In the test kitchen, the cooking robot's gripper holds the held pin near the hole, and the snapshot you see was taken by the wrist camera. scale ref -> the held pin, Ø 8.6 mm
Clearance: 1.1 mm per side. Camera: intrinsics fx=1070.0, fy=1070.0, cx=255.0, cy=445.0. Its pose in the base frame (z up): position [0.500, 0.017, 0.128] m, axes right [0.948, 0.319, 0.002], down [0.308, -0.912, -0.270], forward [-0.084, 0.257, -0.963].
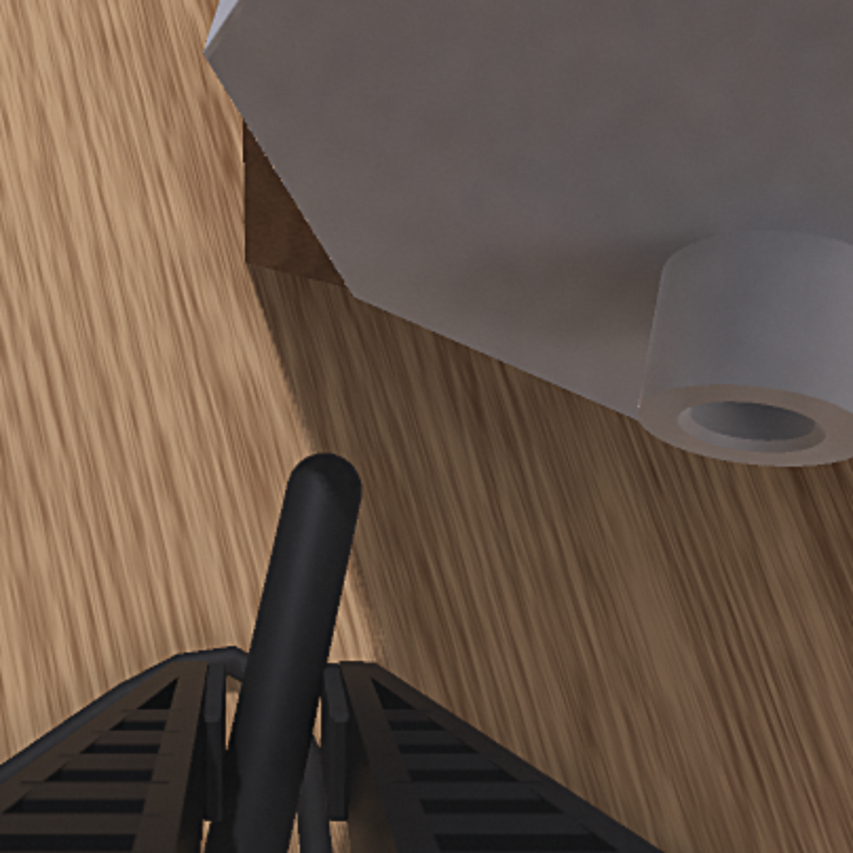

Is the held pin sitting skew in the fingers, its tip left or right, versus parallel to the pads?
Right
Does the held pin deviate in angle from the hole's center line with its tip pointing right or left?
Left
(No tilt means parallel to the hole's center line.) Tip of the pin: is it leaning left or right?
Left.
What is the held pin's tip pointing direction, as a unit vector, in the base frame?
[-0.10, 1.00, 0.00]
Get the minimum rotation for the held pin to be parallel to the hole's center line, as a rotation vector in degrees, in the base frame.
[0, 0, -2]
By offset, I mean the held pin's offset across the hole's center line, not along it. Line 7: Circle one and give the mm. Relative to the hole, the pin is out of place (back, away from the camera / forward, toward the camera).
Back, away from the camera, 15.9 mm
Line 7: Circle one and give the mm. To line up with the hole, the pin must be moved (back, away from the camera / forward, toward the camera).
Forward, toward the camera, 15.9 mm
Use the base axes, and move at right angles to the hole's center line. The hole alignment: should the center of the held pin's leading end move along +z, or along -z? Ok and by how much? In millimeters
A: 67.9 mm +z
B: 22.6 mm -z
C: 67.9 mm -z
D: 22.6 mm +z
D
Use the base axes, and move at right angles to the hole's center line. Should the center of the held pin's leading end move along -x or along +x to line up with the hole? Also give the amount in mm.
36.9 mm +x
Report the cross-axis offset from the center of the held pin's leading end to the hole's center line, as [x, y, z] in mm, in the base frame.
[36.9, 2.4, 22.6]
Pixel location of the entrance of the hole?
[749, 428]
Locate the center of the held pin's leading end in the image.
[332, 455]
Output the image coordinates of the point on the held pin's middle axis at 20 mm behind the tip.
[294, 626]
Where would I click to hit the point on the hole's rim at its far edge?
[734, 446]
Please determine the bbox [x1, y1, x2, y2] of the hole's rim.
[687, 405, 814, 449]
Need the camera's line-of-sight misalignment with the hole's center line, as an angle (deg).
69
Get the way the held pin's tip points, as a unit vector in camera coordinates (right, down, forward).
[0.22, -0.94, 0.26]
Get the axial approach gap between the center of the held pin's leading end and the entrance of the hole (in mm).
6.3
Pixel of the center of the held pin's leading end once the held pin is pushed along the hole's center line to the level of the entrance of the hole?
[344, 405]
